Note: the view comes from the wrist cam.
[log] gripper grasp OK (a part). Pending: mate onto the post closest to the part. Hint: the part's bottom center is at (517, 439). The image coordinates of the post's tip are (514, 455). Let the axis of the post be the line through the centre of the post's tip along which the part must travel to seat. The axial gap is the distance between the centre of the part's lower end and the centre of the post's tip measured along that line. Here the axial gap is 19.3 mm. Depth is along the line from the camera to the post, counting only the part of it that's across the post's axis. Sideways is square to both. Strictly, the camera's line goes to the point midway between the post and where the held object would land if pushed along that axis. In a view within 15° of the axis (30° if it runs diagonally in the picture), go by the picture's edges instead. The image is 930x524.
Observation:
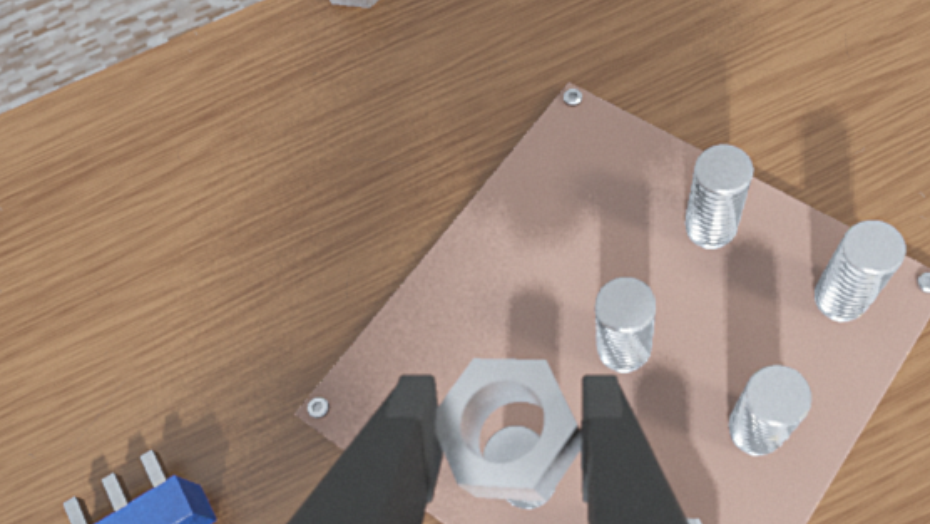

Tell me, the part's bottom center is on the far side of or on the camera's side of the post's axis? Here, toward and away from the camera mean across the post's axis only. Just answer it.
camera's side

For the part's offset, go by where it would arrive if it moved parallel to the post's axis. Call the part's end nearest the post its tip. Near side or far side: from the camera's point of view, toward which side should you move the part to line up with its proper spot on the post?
Far side

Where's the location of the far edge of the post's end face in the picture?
(501, 430)

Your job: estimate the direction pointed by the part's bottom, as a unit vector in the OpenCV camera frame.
[0.16, 0.31, 0.94]

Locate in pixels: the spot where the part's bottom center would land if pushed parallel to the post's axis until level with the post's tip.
(528, 460)

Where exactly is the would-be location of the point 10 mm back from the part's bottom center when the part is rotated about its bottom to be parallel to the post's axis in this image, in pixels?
(511, 425)

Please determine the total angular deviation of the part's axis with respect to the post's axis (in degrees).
5
